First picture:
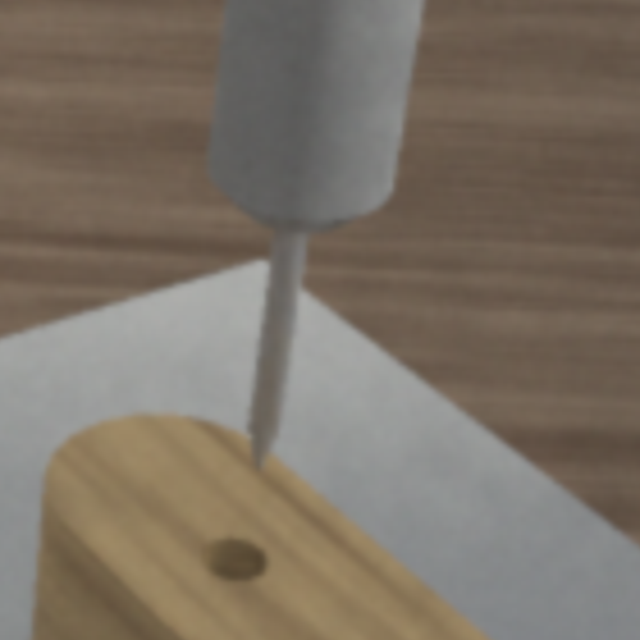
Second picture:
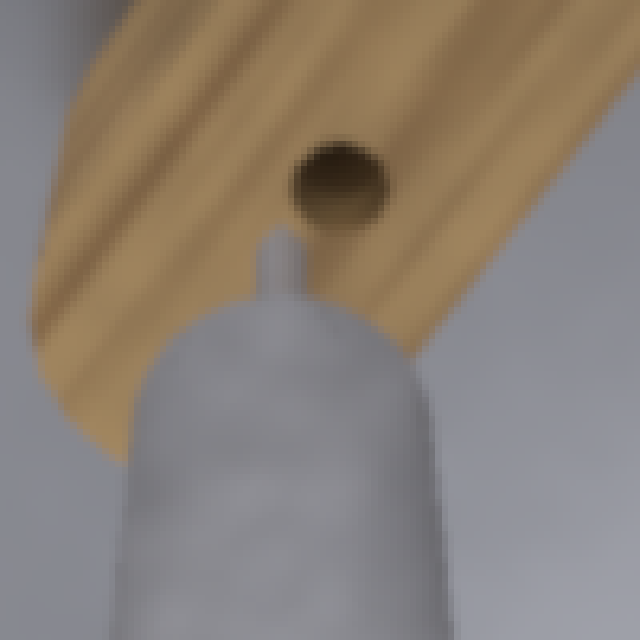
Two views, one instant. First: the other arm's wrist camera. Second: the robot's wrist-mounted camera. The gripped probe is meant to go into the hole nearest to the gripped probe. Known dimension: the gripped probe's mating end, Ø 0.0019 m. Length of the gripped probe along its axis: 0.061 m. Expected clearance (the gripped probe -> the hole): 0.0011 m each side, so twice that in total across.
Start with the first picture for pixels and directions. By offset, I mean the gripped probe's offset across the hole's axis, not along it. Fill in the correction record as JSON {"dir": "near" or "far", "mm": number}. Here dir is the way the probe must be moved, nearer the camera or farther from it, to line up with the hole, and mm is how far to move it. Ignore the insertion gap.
{"dir": "near", "mm": 2}

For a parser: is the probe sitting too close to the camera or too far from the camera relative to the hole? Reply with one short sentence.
It is too far from the camera.

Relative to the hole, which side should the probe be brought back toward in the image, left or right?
Left

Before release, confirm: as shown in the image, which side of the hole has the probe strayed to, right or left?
Right

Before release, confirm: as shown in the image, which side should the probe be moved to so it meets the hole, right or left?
Left
